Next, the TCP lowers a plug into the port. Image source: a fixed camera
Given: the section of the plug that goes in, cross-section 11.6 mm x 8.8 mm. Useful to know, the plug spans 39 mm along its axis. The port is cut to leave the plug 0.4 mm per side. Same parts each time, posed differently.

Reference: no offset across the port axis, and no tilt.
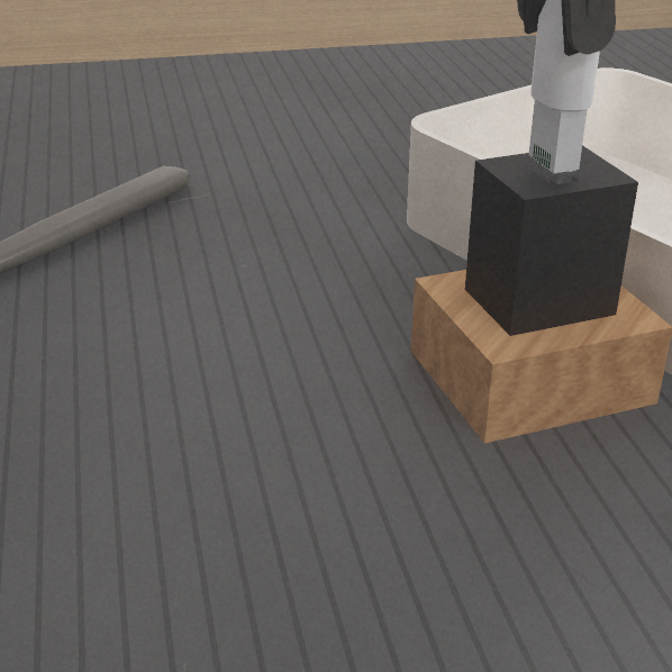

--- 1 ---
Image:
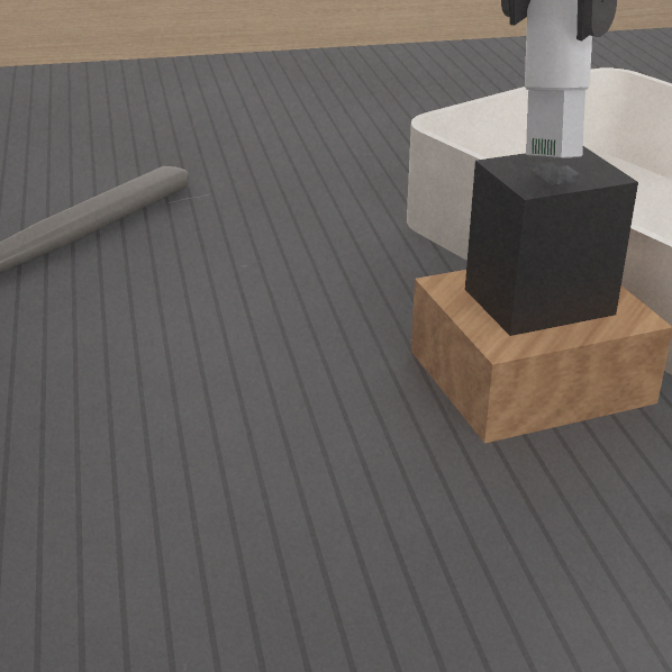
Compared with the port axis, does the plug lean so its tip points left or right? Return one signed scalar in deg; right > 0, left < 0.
4.4
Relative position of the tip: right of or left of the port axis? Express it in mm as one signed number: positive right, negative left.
-0.1
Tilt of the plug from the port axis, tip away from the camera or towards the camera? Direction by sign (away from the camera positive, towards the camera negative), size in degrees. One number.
-17.0
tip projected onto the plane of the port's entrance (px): (551, 173)
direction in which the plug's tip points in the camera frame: [0.01, 0.97, 0.24]

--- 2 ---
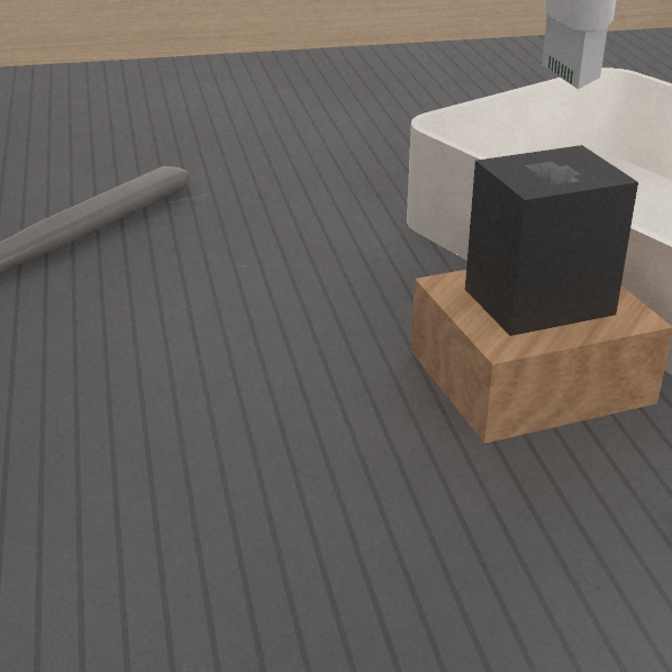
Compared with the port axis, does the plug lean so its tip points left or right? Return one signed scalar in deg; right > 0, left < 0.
0.1
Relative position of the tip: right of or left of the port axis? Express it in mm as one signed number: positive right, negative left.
1.4
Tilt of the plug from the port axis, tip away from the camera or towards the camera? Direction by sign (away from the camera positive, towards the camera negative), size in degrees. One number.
18.6
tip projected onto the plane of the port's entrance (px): (558, 172)
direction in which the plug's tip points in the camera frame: [0.07, 0.64, 0.76]

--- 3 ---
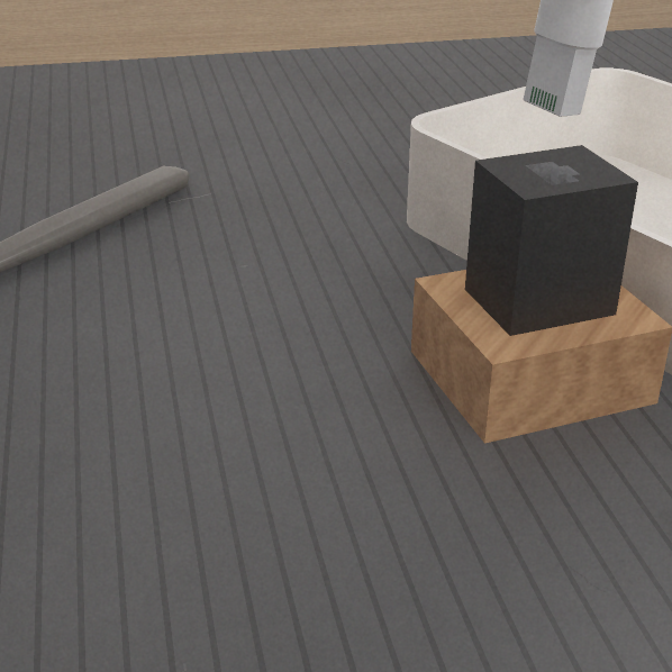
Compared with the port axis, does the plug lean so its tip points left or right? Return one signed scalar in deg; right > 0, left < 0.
-6.3
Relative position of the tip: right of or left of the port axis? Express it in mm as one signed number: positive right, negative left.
-1.9
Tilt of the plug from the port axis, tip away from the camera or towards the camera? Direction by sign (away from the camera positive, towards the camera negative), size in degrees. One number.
-4.3
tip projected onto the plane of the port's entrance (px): (543, 178)
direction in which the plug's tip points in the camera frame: [-0.13, 0.87, 0.48]

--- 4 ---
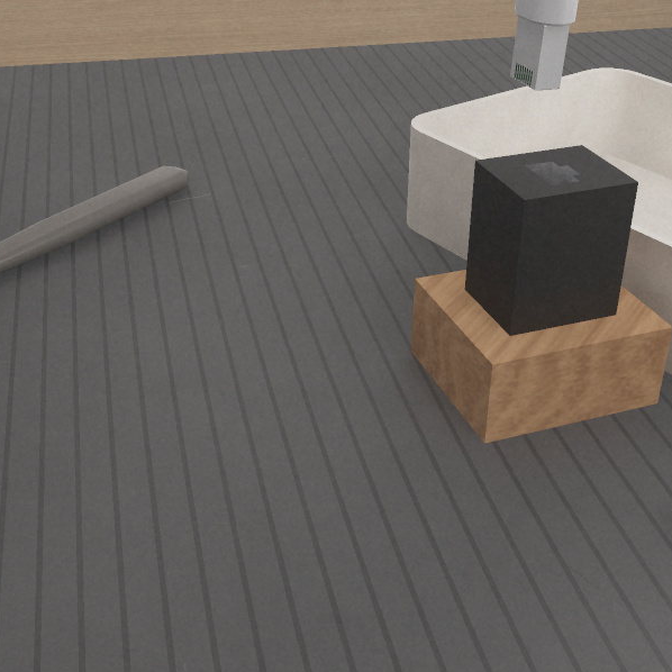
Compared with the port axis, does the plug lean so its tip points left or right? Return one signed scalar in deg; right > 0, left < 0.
-2.2
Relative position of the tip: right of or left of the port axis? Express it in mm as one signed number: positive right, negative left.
-6.4
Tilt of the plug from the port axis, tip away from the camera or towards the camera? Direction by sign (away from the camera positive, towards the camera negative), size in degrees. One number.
-2.5
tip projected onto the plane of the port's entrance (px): (526, 152)
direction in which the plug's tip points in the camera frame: [-0.05, 0.87, 0.50]

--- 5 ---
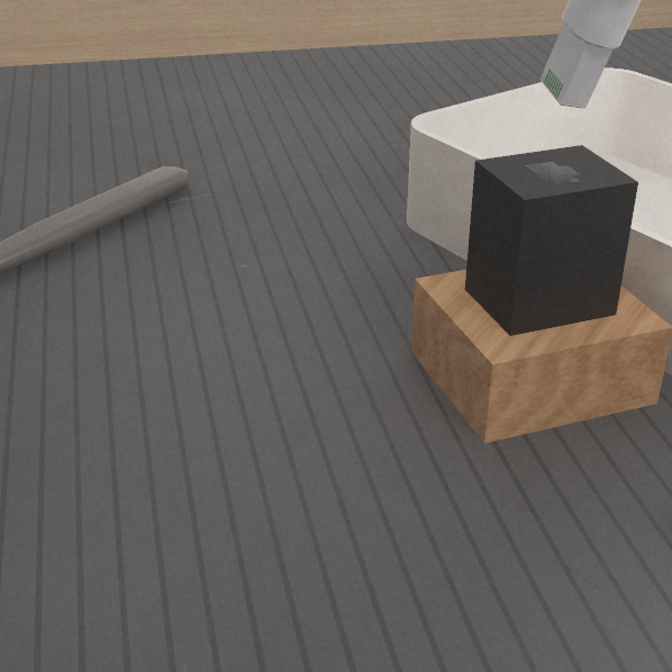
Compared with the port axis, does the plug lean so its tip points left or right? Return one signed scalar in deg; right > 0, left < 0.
-16.4
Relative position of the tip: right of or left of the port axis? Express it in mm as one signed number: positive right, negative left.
0.1
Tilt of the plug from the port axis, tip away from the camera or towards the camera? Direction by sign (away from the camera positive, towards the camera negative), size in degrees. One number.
3.4
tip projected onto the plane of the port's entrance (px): (552, 173)
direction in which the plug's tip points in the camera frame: [-0.27, 0.75, 0.60]
